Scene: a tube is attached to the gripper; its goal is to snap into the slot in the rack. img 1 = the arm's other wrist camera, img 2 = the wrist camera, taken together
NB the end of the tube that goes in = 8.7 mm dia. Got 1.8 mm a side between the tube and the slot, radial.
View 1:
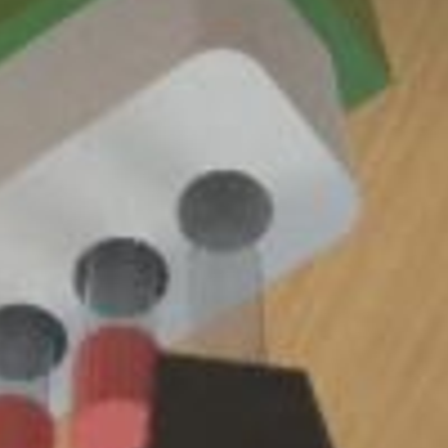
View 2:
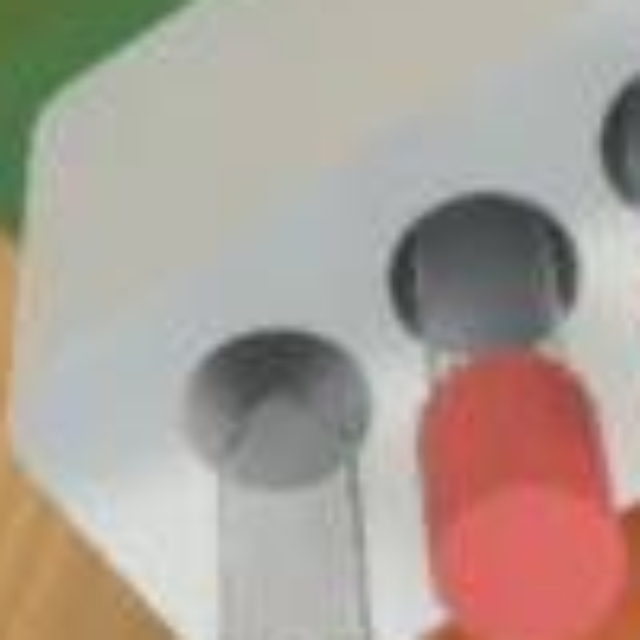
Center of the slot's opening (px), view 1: (224, 211)
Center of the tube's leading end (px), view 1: (221, 229)
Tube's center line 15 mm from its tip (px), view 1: (225, 297)
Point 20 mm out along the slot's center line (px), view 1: (230, 302)
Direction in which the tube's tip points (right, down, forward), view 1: [-0.08, -0.42, 0.91]
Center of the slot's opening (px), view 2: (277, 410)
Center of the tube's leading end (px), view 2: (283, 404)
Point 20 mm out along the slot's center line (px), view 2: (285, 592)
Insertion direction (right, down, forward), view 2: [-0.09, -0.42, 0.90]
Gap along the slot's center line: 0.002 m
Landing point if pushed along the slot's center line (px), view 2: (283, 390)
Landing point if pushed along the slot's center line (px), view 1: (221, 222)
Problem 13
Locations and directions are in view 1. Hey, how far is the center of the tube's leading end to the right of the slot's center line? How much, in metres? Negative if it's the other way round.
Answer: 0.000
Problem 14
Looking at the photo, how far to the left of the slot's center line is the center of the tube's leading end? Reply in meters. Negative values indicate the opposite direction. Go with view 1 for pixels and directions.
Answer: 0.000
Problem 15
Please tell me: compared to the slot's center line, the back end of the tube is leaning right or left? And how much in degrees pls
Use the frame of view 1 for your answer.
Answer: 0°
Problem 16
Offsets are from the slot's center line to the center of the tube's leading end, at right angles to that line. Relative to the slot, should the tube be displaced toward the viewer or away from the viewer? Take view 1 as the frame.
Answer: Toward the viewer
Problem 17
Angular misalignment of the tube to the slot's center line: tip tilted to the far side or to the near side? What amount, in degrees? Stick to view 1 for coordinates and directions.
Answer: 0°
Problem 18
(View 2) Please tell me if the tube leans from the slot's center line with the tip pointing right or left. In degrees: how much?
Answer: 0°
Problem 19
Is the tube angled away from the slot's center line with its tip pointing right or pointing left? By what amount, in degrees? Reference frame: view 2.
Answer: 0°
